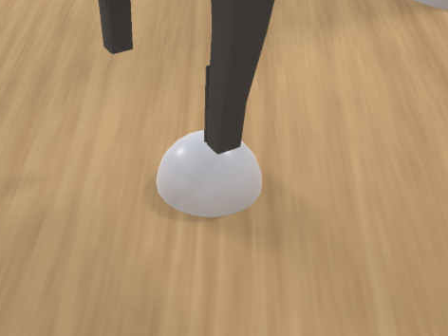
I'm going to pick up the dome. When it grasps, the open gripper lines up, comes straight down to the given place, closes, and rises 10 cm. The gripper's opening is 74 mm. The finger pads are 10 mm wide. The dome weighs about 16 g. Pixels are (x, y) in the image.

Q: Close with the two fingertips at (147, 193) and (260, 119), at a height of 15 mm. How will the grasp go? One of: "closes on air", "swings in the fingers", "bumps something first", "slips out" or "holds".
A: slips out
